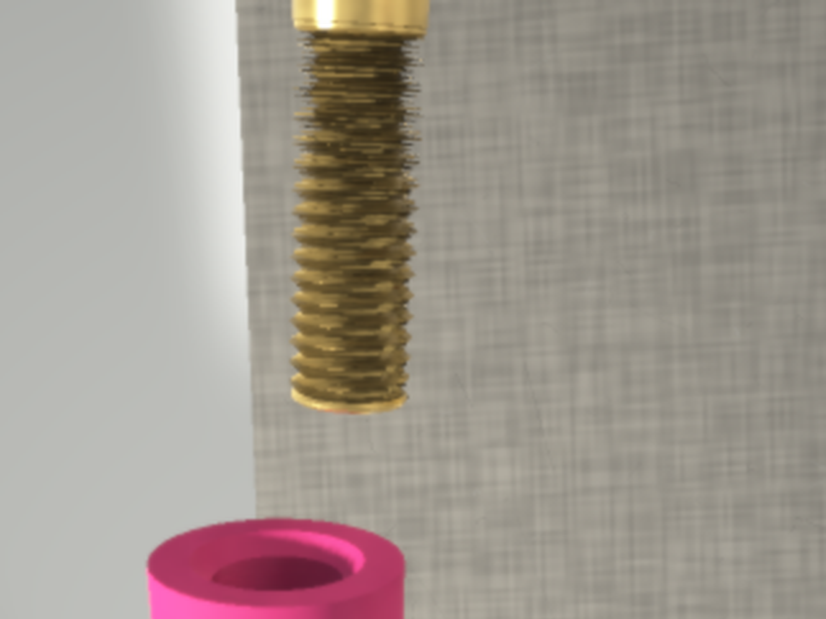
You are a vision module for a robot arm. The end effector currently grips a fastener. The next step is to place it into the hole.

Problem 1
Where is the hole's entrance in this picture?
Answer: [277, 558]
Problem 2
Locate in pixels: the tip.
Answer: [348, 399]
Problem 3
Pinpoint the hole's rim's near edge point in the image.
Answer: [275, 582]
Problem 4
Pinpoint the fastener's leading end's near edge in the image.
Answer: [350, 414]
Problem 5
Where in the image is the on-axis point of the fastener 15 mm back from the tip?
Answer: [359, 49]
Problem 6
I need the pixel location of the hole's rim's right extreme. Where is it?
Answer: [343, 558]
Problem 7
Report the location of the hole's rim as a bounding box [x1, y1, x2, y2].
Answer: [210, 537, 343, 582]
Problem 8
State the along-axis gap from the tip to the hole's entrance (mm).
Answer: 6.9 mm
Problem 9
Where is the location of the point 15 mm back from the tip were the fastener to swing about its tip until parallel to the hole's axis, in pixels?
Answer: [349, 49]
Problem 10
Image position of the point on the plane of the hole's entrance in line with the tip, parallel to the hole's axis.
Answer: [348, 532]
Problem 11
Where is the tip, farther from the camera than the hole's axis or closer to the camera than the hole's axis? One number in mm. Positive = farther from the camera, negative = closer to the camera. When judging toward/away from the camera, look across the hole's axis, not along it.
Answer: 4.0
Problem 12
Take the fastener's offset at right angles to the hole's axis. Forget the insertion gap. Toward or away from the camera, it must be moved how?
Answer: Toward the camera
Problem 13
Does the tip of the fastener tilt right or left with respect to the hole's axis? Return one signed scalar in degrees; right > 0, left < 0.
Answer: -2
